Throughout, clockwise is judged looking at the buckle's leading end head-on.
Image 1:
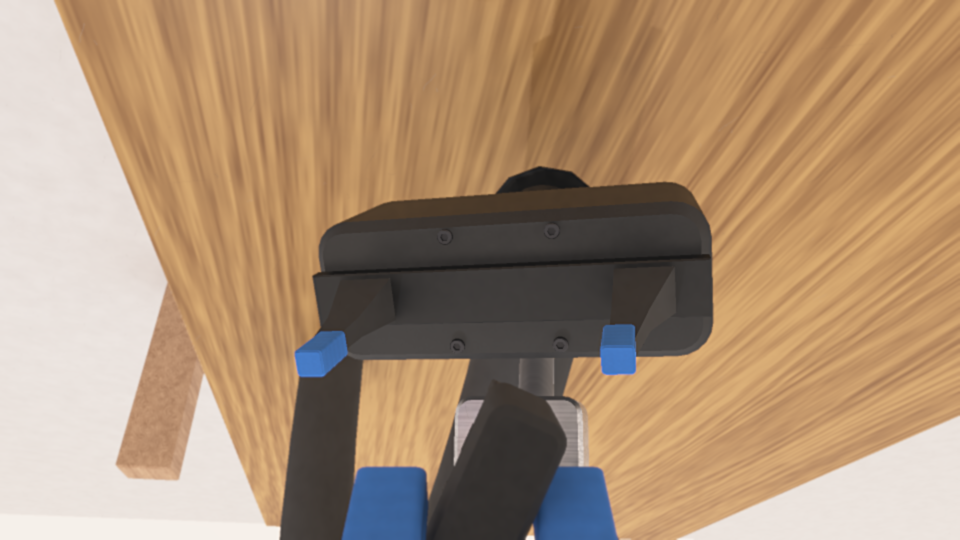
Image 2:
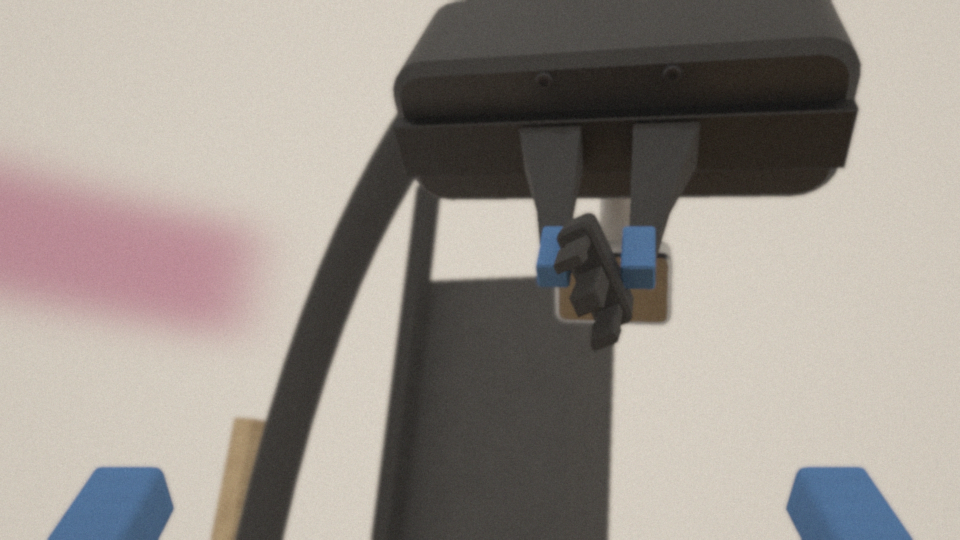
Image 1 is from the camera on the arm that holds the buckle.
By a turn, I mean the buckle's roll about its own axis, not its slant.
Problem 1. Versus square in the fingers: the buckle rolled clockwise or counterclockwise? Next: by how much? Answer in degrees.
Counterclockwise, 24°

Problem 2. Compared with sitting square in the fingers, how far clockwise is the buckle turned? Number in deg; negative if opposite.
-24

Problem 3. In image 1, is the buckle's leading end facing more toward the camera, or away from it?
Away
